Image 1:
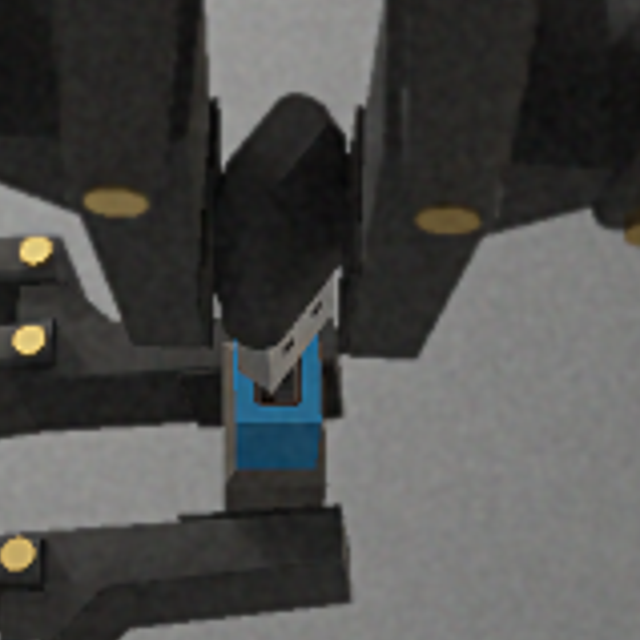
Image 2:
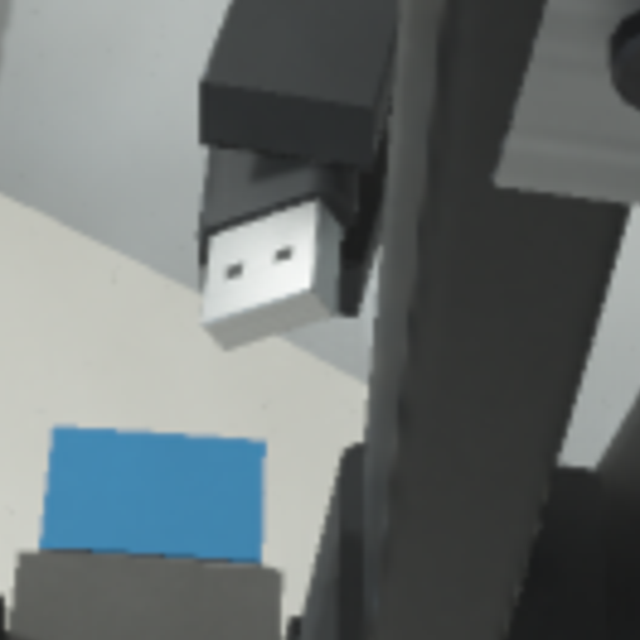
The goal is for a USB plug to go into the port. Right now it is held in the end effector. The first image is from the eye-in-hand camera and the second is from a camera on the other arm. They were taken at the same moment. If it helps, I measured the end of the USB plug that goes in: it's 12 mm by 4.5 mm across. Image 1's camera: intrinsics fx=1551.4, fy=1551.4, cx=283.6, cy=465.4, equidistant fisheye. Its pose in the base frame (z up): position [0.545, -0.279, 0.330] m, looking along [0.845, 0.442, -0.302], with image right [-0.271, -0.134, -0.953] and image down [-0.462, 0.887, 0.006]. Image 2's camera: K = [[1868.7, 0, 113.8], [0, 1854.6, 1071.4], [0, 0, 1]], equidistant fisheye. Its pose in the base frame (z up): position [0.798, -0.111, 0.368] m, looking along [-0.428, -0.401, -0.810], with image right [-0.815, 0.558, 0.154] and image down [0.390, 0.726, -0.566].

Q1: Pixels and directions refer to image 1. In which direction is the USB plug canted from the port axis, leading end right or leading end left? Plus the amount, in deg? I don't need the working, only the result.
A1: 3° right
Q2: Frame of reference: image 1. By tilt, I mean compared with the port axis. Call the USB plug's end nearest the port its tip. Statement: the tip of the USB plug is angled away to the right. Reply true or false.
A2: true
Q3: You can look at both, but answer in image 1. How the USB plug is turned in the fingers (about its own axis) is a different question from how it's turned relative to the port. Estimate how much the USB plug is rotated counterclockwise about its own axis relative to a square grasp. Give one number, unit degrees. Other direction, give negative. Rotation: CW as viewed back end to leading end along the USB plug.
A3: -32
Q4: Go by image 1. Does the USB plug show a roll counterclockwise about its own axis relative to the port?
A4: No
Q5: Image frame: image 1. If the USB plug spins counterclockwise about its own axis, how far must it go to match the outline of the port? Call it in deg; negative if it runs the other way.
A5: 36
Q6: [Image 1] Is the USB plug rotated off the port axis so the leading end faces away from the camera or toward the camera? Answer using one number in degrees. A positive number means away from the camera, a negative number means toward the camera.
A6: 3
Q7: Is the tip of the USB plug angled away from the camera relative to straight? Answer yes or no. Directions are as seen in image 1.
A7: yes
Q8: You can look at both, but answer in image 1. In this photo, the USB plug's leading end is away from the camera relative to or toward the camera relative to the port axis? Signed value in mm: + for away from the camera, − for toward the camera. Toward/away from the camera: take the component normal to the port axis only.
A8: -9
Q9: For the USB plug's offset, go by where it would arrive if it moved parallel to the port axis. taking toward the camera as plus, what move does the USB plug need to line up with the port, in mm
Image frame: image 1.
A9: -9 mm
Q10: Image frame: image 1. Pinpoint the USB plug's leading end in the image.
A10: [286, 341]
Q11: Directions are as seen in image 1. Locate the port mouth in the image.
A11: [277, 357]
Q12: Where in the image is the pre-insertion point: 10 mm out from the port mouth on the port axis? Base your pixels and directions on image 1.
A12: [279, 314]
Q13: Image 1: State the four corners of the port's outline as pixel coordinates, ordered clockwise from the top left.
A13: [256, 313], [295, 313], [298, 402], [257, 402]
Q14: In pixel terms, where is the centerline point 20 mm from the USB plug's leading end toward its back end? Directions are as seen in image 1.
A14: [282, 245]
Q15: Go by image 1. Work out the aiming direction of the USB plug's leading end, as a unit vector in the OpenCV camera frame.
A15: [0.02, 0.39, 0.92]
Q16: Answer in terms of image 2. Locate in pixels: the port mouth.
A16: [156, 470]
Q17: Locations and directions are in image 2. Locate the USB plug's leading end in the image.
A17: [267, 321]
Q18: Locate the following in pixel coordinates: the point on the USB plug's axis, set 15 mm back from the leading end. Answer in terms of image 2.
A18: [277, 209]
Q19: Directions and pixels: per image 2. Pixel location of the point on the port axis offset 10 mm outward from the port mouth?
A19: [162, 386]
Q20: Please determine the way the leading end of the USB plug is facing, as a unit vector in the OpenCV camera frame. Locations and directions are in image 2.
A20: [-0.11, 0.94, -0.31]
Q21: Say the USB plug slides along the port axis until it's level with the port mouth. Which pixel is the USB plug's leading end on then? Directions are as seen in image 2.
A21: [263, 481]
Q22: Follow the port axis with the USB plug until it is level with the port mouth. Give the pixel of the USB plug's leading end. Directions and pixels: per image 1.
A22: [281, 424]
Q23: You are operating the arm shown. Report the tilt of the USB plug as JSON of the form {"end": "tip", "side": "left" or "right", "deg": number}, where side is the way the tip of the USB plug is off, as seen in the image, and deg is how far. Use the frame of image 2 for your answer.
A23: {"end": "tip", "side": "left", "deg": 3}
